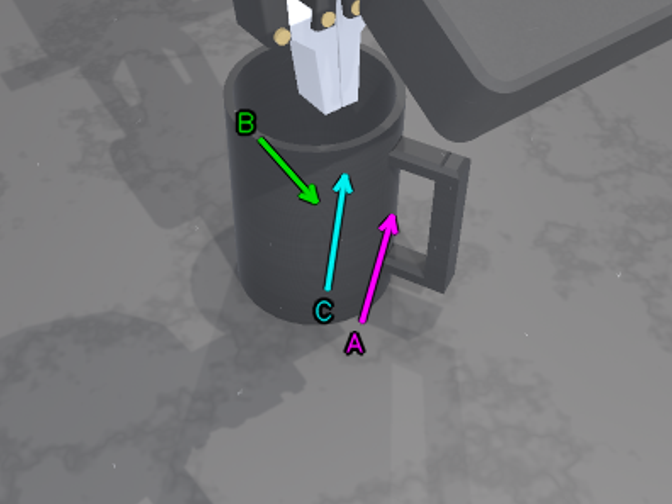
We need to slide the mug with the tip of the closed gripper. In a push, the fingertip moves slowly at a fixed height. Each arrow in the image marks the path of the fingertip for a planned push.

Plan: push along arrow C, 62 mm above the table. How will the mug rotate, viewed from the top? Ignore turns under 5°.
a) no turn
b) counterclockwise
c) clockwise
b
